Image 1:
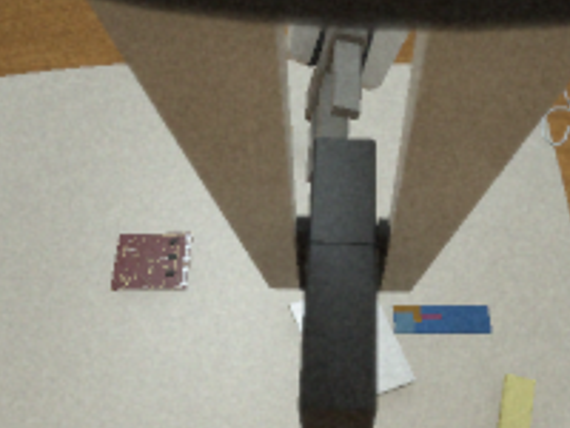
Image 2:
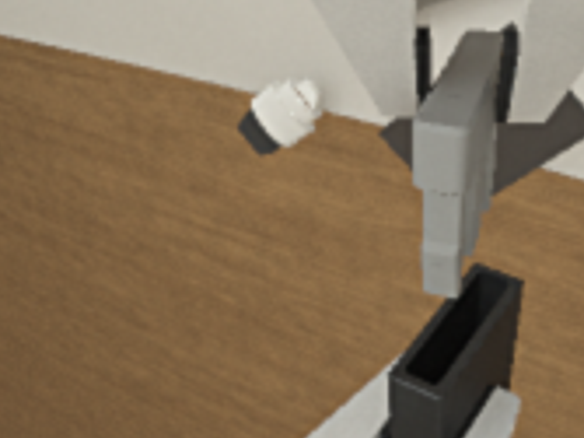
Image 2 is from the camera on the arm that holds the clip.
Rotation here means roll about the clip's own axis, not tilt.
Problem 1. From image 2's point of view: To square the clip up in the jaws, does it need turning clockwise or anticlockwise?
anticlockwise

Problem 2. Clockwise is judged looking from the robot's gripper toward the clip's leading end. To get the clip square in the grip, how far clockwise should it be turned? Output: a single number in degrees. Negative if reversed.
-12.9

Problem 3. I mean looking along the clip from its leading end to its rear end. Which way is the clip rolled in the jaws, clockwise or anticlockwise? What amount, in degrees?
anticlockwise, 12.9°

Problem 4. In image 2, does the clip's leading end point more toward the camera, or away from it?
away

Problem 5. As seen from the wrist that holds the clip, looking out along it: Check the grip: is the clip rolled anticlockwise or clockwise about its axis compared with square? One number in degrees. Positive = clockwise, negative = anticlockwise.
12.9
